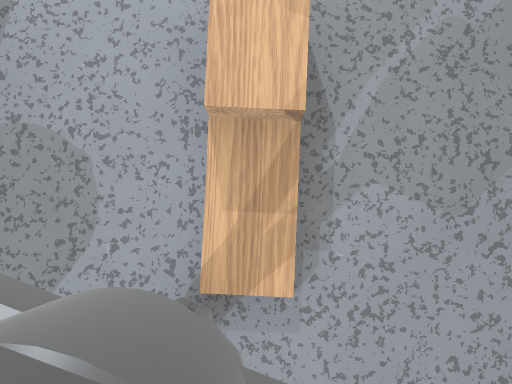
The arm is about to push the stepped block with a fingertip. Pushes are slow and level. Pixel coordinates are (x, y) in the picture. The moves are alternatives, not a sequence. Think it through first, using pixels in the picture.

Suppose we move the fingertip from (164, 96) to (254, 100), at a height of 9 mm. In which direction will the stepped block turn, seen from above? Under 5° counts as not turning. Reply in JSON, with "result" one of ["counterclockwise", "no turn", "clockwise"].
Center of mass: (255, 105)
Looking along the push, its line passes 5 mm left of the center of mass.
Pushing on the left turns it clockwise.
Answer: {"result": "clockwise"}

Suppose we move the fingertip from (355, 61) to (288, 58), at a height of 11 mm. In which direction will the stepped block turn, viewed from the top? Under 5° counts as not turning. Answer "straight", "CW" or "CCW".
Center of mass: (255, 105)
Looking along the push, its line passes 29 mm right of the center of mass.
Pushing on the right turns it counterclockwise.
Answer: CCW
